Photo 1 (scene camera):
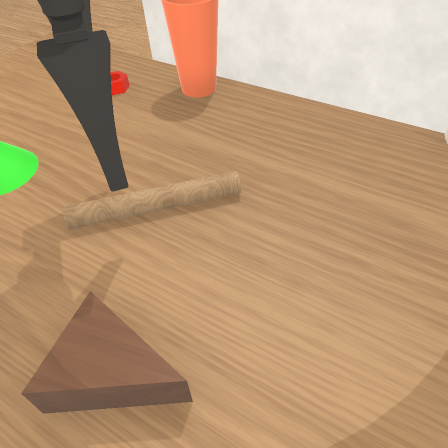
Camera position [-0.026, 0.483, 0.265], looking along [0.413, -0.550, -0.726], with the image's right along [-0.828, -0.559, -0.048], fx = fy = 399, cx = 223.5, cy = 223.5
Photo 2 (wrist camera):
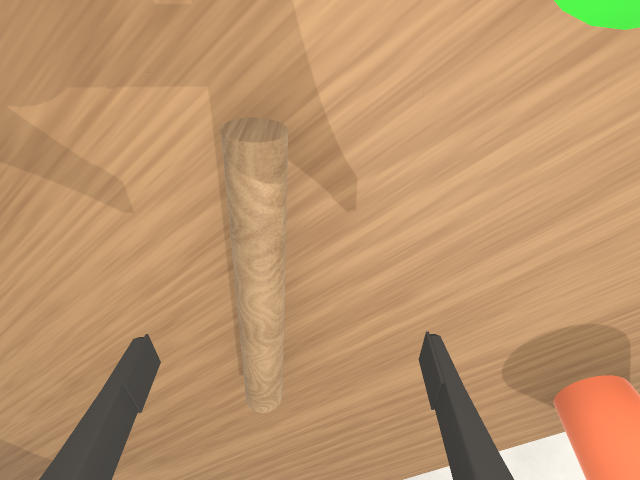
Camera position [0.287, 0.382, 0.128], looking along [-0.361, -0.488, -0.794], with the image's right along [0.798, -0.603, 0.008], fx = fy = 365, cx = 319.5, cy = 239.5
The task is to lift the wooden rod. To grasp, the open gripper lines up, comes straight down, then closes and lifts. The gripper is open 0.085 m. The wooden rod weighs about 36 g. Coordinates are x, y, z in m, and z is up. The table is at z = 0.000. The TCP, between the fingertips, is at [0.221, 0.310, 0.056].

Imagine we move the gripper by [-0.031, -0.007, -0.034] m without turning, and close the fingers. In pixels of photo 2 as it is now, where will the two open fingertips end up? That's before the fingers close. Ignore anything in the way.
[151, 316] and [347, 314]

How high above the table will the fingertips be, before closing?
0.022 m

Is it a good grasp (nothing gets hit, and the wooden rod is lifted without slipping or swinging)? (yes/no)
no

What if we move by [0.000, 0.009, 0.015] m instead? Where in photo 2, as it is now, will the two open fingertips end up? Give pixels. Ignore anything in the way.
[109, 379] and [419, 376]

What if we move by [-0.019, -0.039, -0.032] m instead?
[223, 346] and [409, 345]

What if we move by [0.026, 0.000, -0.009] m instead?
[217, 292] and [489, 289]

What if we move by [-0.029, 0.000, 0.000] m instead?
[101, 379] and [346, 377]
